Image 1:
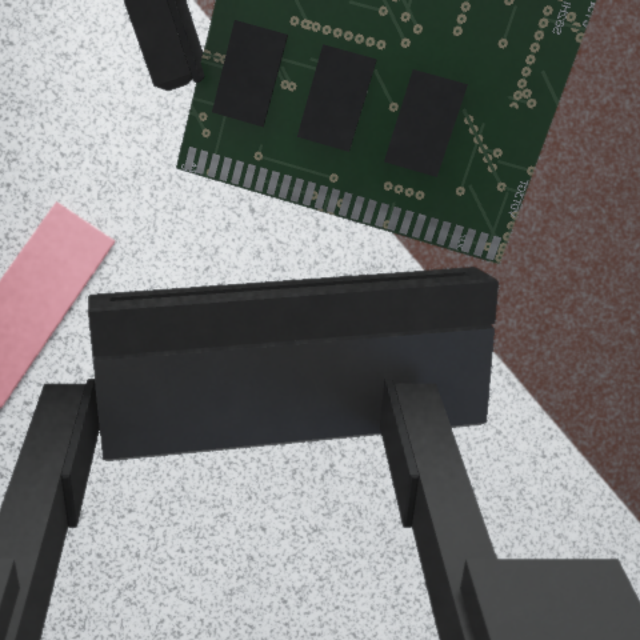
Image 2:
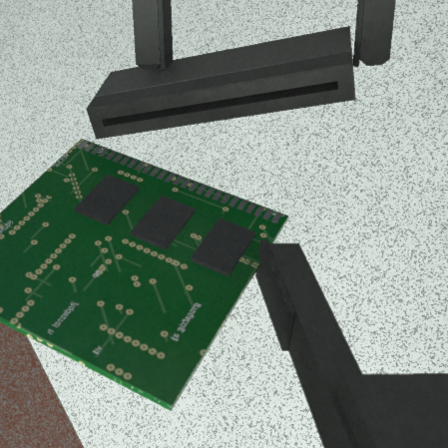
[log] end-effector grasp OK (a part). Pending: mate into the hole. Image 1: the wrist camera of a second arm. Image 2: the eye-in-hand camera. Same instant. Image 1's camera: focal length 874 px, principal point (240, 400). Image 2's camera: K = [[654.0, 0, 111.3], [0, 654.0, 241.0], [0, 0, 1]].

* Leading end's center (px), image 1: (334, 215)
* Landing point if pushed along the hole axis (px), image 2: (184, 160)
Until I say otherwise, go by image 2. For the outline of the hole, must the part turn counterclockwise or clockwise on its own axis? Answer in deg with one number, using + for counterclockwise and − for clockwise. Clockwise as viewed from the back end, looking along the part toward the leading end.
20
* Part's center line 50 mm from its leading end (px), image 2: (57, 319)
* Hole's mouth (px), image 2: (212, 105)
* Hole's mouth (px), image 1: (293, 286)
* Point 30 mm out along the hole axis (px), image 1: (292, 69)
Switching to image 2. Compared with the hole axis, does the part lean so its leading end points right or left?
Right
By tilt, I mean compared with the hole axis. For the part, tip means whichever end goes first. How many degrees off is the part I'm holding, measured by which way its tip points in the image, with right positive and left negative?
15°
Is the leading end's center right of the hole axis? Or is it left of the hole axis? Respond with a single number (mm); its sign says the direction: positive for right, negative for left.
-2.0
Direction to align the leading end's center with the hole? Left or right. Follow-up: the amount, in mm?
Right, 2.0 mm
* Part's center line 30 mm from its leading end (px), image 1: (394, 18)
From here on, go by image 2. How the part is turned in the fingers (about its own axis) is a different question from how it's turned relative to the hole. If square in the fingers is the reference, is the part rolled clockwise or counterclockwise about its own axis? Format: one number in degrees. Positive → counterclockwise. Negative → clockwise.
0
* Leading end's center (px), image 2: (178, 176)
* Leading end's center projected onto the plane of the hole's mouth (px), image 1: (334, 261)
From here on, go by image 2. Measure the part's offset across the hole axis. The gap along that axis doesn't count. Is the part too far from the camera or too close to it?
Too far from the camera, by 16.1 mm.
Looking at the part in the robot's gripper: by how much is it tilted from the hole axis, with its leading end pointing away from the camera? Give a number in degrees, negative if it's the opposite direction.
-9
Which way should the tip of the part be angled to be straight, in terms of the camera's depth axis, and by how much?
Away from the camera, 9°
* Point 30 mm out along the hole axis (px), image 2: (190, 172)
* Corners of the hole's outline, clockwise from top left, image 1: (112, 297), (462, 272), (467, 275), (113, 301)
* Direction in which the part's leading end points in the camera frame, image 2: [0.52, -0.59, 0.62]
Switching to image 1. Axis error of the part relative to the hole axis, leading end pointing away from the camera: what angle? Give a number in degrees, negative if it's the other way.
-5
